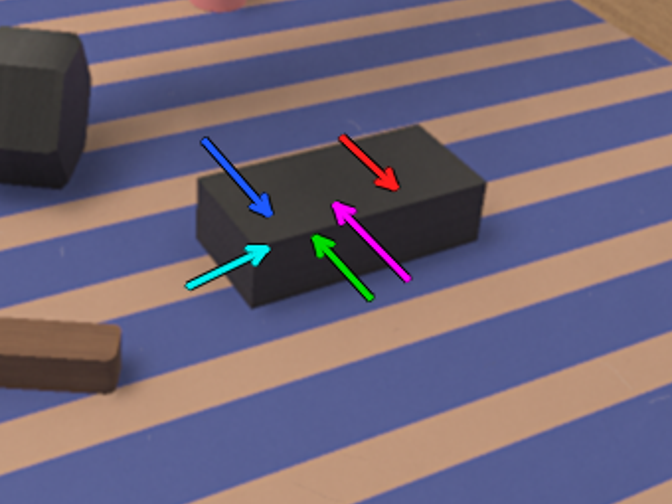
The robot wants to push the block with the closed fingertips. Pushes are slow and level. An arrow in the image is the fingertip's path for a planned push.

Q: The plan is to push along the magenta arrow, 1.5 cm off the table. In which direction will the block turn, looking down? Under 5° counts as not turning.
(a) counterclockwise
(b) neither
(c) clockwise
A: b
